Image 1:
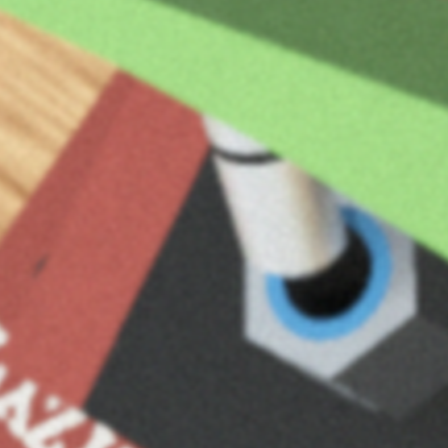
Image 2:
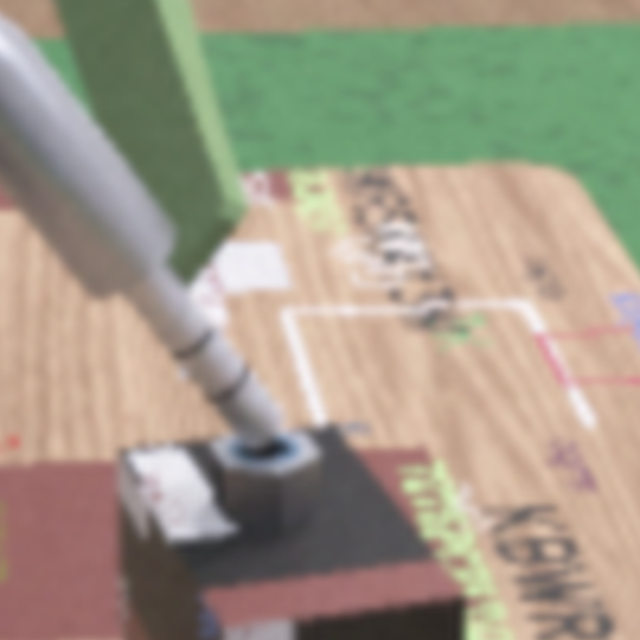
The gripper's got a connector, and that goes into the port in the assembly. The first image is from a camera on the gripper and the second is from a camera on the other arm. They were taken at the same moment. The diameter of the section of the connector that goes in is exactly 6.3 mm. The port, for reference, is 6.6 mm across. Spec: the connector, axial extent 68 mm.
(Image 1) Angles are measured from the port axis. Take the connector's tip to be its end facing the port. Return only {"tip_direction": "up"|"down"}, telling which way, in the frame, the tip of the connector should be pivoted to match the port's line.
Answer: {"tip_direction": "up"}

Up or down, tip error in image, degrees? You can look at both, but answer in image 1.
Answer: Down 34.3°
